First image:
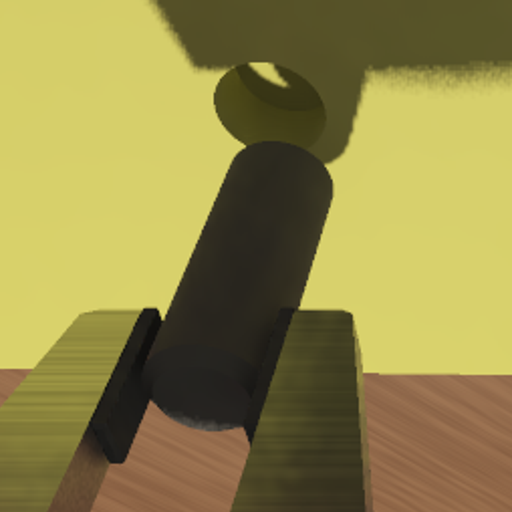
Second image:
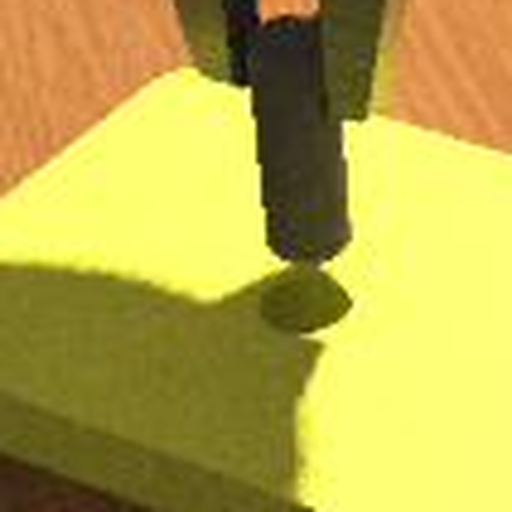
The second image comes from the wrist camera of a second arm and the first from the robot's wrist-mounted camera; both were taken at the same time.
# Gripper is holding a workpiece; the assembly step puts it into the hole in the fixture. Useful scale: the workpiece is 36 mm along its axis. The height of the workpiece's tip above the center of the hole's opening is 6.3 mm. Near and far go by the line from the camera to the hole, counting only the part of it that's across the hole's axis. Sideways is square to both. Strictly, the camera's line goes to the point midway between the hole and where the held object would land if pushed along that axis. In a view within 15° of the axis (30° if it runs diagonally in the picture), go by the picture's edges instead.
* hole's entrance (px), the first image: (270, 110)
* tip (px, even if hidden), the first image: (284, 175)
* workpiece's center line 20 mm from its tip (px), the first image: (243, 287)
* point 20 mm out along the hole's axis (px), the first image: (228, 212)
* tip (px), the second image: (310, 246)
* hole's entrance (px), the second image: (305, 304)
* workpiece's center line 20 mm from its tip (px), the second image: (299, 132)
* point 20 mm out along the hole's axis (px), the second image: (294, 191)
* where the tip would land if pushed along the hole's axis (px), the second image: (313, 281)
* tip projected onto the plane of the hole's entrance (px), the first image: (295, 145)

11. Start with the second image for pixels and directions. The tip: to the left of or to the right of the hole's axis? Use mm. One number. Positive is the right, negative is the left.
1.5

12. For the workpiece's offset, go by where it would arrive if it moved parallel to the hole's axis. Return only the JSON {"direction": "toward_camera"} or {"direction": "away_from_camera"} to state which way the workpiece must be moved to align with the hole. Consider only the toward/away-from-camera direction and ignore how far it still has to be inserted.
{"direction": "toward_camera"}

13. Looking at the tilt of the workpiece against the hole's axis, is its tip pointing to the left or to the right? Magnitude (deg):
0°

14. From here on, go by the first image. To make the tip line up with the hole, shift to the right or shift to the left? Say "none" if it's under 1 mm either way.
left

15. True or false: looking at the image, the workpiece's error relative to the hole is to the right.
True
